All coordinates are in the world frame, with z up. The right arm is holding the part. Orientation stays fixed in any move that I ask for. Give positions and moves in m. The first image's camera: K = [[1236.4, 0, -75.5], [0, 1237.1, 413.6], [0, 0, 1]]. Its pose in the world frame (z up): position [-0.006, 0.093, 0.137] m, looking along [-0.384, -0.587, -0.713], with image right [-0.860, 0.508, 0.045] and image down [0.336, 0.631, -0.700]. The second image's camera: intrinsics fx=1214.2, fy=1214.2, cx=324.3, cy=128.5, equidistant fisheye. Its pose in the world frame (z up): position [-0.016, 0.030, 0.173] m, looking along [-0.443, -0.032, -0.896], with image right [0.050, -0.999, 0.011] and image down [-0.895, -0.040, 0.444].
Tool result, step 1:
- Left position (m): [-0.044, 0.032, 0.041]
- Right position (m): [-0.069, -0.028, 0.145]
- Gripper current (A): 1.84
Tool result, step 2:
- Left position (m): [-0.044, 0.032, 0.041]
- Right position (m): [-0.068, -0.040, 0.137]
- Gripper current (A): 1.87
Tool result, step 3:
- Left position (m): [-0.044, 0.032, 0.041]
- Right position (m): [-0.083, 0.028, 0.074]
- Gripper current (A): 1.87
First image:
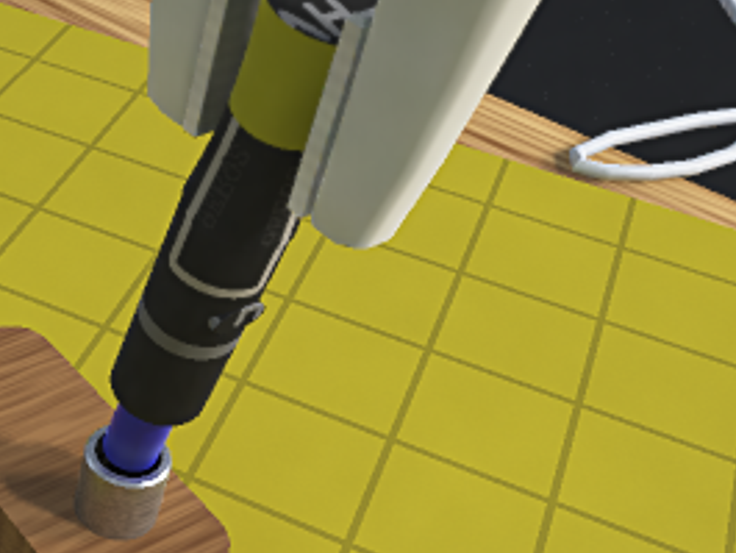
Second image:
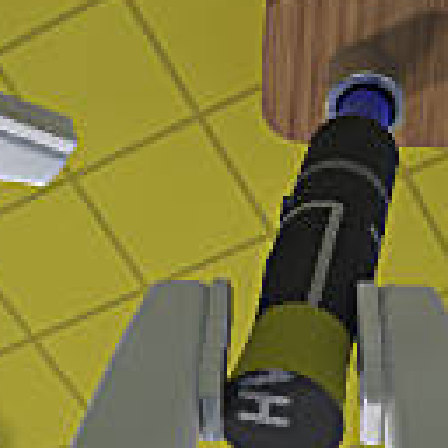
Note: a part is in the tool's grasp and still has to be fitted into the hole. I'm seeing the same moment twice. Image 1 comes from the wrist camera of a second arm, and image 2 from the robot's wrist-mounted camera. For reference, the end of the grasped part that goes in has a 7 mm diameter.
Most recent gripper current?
1.87 A

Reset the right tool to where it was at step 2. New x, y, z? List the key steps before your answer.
Now at [-0.083, 0.028, 0.074]
Move by [0.015, -0.068, 0.063]
x: -0.083 + 0.015 = -0.068
y: 0.028 - 0.068 = -0.040
z: 0.074 + 0.063 = 0.137
Answer: [-0.068, -0.040, 0.137]

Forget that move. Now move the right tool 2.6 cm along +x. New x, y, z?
[-0.057, 0.028, 0.074]

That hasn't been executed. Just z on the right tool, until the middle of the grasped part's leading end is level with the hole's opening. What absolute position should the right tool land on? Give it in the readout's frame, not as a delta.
[-0.083, 0.028, 0.073]
